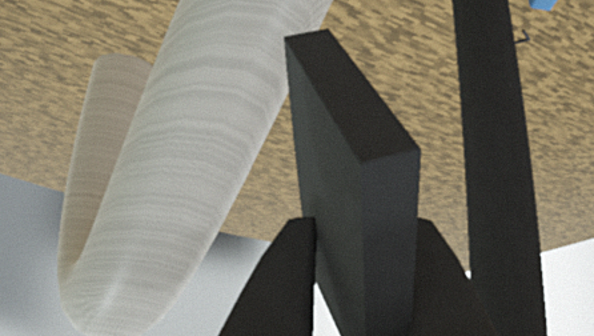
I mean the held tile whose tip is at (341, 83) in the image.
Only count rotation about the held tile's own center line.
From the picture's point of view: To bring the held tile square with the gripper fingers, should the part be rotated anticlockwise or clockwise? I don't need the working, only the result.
Clockwise
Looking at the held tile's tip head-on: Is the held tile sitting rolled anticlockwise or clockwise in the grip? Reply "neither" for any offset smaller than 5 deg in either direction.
Anticlockwise
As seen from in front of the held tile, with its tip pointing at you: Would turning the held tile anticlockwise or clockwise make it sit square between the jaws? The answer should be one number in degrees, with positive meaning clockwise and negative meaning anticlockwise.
+23
